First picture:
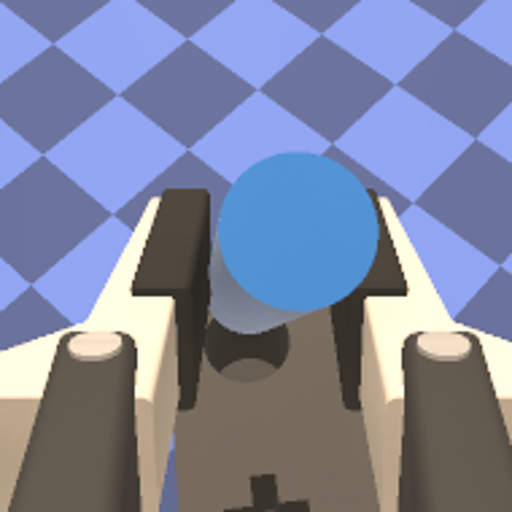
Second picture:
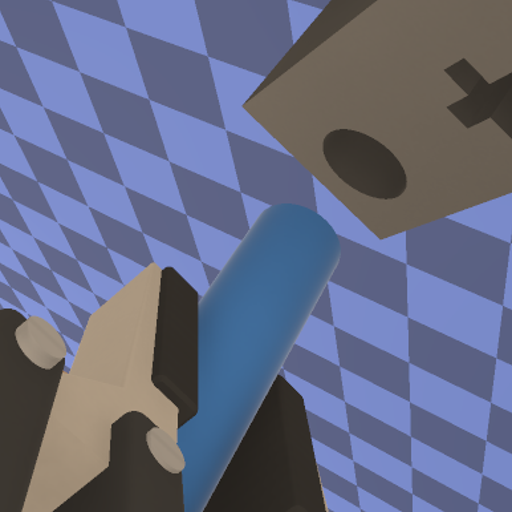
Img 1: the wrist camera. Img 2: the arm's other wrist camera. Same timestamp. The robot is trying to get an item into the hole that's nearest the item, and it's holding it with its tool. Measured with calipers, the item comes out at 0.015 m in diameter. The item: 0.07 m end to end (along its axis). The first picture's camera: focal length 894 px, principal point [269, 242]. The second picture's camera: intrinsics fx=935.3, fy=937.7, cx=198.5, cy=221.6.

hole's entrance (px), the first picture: [246, 341]
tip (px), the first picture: [249, 289]
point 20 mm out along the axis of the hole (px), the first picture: [244, 295]
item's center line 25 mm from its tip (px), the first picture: [260, 275]
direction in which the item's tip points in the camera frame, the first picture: [-0.09, 0.13, 0.99]
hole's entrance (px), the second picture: [363, 164]
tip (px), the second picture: [296, 242]
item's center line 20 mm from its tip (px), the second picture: [249, 319]
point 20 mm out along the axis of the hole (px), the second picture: [301, 249]
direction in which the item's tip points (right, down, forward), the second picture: [0.42, -0.55, 0.72]
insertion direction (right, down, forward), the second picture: [0.57, -0.71, 0.41]
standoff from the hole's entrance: 18.8 mm
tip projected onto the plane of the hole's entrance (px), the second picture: [354, 163]
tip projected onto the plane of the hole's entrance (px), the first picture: [251, 333]
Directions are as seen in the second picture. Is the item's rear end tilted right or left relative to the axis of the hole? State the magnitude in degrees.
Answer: 3° right
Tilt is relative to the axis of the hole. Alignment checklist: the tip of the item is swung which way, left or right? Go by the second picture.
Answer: left
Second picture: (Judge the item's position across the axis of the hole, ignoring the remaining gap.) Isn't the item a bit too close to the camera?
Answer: No
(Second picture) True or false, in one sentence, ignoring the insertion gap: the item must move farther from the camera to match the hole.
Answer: False, it must not move farther from the camera.
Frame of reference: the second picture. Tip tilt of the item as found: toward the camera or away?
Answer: As found, the tip is tilted 22° away from the camera.
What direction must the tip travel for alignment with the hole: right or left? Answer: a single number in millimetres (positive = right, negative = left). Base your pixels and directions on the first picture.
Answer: -0.9
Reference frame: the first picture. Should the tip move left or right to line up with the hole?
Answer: left
